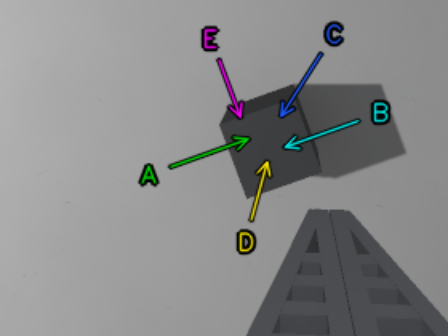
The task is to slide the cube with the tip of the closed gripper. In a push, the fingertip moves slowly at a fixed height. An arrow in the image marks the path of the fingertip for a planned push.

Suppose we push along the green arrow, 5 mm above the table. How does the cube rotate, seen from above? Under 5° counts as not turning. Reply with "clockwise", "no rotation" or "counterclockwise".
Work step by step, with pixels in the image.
The push goes from (170, 166) to (247, 139).
In the image, it goes mostly right.
The center of mass is at (271, 137). Projected to the push's height, it's at (272, 130).
The push's line passes through the center of mass.
Pushing right, through the center of mass, slides it with almost no turn.
Answer: no rotation
